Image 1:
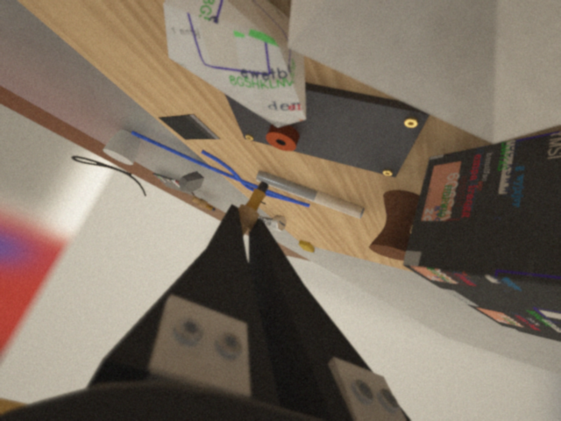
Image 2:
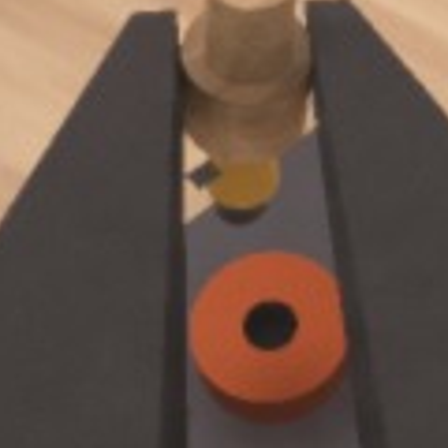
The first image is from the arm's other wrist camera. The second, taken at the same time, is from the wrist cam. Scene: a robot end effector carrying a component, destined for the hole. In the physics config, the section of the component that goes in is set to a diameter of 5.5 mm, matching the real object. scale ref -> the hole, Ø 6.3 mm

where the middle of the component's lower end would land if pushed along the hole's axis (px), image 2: [258, 309]
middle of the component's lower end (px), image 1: [265, 183]
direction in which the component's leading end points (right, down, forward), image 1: [0.46, -0.85, 0.25]
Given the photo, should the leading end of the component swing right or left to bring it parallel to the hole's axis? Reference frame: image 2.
right
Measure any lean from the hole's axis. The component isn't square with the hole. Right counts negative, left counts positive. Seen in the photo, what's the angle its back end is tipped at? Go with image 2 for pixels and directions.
-6.7°
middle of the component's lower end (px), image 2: [239, 206]
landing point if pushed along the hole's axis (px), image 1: [281, 144]
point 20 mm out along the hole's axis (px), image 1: [268, 172]
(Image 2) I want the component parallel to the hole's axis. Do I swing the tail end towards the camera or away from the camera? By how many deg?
3.0 deg towards
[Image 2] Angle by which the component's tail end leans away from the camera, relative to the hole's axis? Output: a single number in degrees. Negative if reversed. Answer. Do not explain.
3.0
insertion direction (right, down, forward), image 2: [-0.02, 0.56, 0.83]
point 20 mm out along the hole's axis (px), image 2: [257, 248]
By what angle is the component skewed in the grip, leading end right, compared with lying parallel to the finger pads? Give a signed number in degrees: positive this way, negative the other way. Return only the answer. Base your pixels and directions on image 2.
-4.1
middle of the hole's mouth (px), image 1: [280, 142]
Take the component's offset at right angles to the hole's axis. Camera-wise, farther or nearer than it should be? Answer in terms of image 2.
Farther
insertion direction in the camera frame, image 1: [0.34, -0.90, 0.27]
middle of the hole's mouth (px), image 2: [270, 325]
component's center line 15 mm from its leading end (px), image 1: [252, 206]
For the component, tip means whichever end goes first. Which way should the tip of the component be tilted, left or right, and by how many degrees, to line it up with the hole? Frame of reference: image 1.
Left, 7.1 degrees
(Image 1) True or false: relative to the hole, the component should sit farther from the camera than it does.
False
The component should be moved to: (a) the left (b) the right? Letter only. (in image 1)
a
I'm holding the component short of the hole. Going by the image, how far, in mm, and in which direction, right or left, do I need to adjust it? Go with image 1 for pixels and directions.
0.7 mm, left
